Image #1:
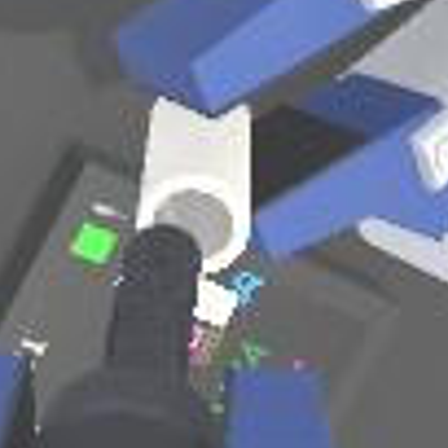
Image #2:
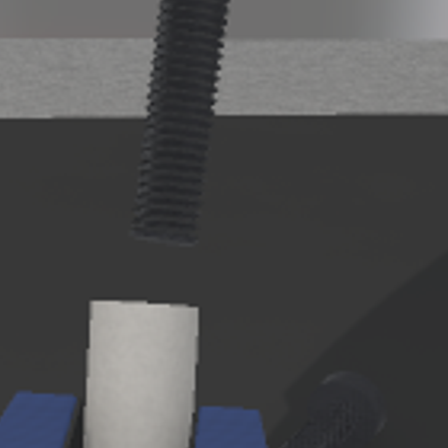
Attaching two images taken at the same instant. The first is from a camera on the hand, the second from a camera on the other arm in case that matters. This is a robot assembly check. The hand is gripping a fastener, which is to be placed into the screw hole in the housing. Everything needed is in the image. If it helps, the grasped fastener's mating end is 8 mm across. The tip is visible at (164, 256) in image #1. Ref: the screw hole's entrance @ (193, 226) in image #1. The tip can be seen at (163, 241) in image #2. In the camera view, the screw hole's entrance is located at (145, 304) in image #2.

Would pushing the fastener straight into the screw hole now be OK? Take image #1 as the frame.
Not yet. Tilt the fastener's rear end 3.7° to the far side, pivoting on its tip. Shift the fastener 2.7 mm right. Then slide it straight in.
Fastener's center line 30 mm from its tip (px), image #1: (136, 413)
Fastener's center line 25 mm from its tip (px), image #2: (192, 19)
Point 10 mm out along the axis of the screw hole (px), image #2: (150, 214)
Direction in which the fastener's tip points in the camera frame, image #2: [-0.13, 0.99, 0.03]
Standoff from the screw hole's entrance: 7.4 mm
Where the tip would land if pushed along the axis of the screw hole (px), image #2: (159, 306)
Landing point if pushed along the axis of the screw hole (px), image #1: (167, 221)

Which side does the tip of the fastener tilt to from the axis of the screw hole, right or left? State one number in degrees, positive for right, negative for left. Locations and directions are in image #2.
-4.1

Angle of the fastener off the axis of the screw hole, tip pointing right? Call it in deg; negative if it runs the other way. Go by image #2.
-4.1
